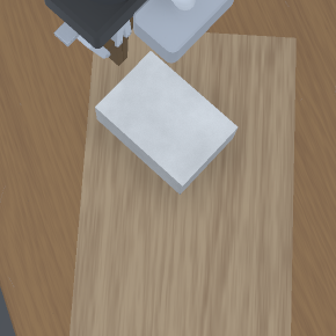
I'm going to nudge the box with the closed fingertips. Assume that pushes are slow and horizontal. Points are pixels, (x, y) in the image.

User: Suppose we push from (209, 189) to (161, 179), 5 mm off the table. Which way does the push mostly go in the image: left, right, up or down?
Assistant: left

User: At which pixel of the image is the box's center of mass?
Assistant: (165, 123)

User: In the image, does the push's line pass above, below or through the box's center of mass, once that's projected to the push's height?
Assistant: Below it

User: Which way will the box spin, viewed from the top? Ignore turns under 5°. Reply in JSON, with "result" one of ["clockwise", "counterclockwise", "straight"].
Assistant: {"result": "clockwise"}
